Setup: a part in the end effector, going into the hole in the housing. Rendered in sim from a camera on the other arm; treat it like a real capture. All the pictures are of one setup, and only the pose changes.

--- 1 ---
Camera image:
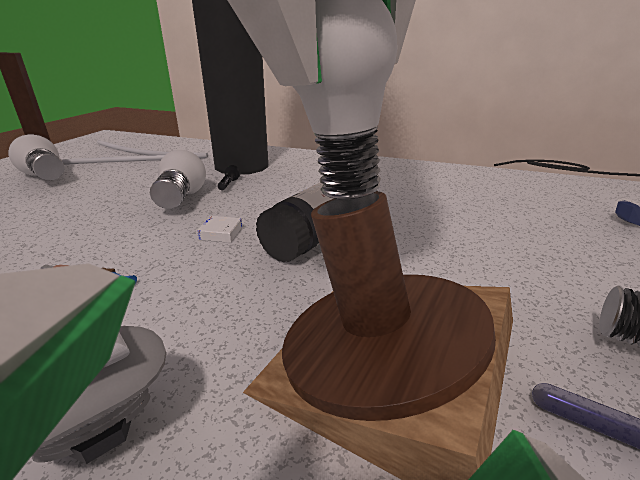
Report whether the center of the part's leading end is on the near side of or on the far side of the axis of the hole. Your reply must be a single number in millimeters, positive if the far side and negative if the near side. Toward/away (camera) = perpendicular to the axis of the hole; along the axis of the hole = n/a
4.5

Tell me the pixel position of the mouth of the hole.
(347, 203)

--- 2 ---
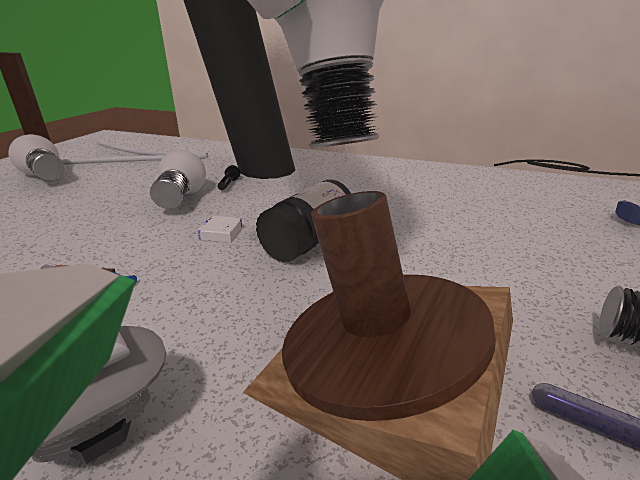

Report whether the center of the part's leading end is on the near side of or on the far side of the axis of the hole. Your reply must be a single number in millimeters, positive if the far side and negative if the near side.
-15.7

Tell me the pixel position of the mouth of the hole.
(347, 203)

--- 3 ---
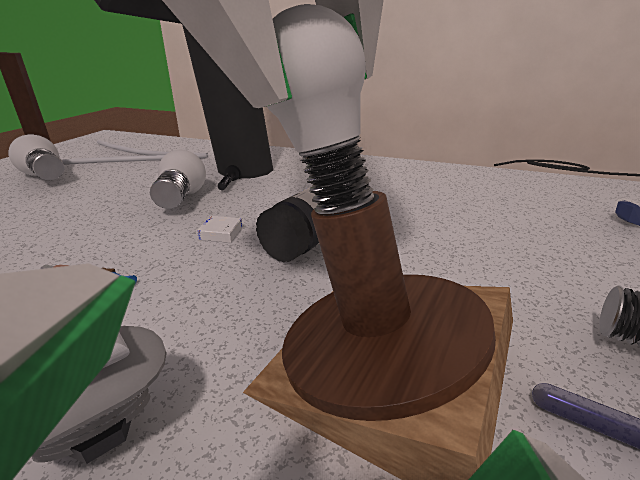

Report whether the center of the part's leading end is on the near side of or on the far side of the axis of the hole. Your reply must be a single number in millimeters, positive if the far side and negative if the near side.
-1.8

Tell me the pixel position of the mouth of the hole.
(347, 203)

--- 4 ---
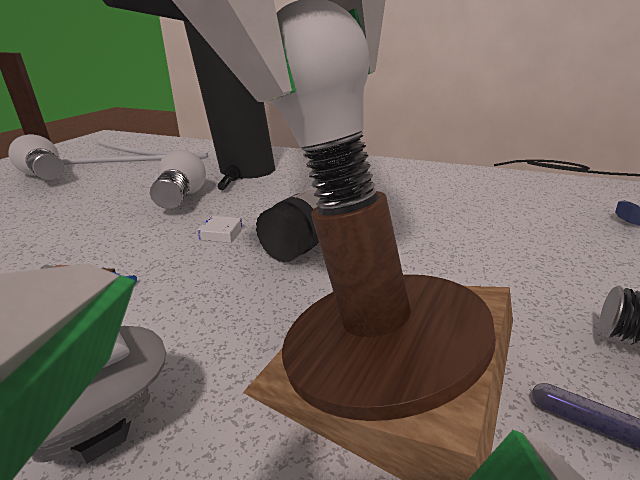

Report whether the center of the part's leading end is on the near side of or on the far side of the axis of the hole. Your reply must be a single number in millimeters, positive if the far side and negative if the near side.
0.0

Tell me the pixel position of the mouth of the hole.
(347, 203)

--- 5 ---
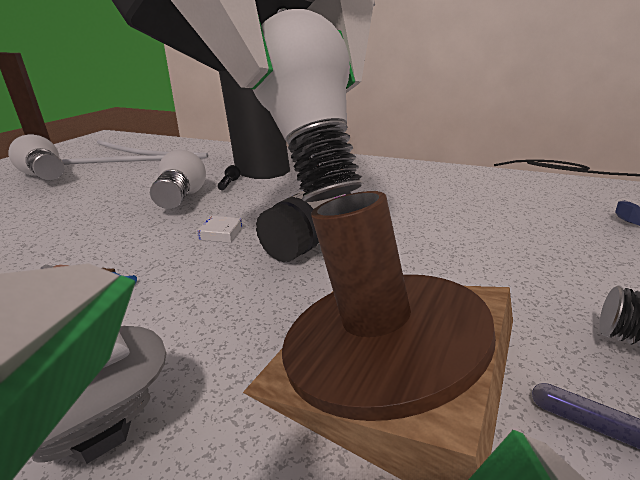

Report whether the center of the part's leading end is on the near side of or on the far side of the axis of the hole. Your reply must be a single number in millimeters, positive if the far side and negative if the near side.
-4.6

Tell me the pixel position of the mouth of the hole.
(347, 203)

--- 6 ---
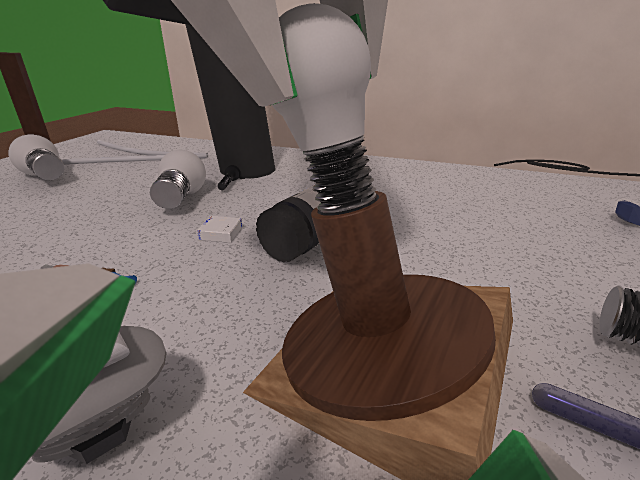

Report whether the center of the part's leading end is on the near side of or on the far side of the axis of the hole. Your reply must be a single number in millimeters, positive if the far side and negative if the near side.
-0.2

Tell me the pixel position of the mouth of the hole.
(347, 203)

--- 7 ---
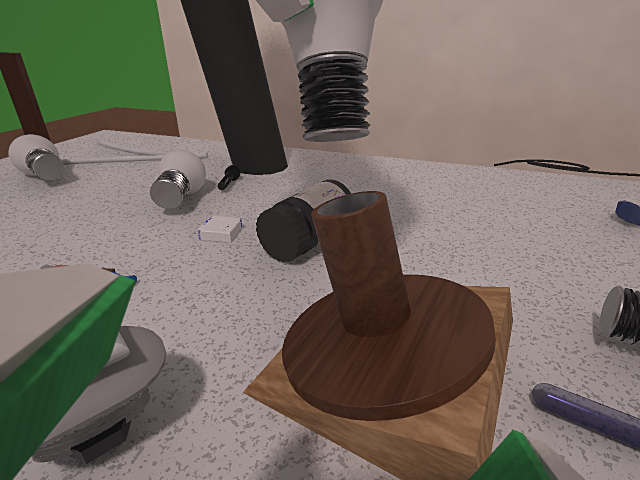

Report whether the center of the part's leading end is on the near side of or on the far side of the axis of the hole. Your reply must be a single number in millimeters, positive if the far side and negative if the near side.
-8.5

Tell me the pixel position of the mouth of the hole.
(347, 203)

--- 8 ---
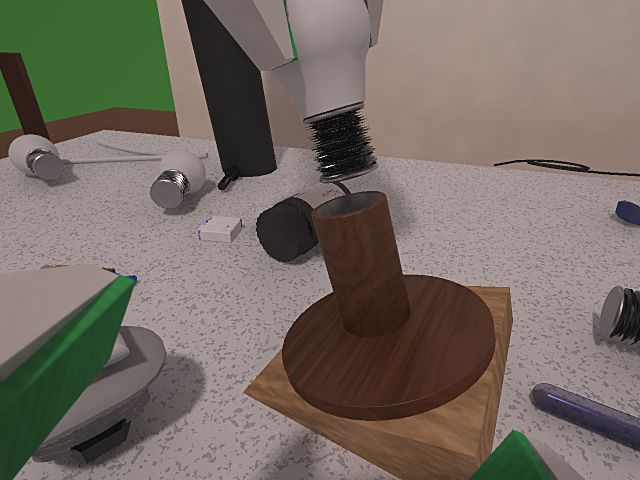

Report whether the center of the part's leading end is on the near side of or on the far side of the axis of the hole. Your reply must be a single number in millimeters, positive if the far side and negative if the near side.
1.0

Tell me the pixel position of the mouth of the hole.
(347, 203)
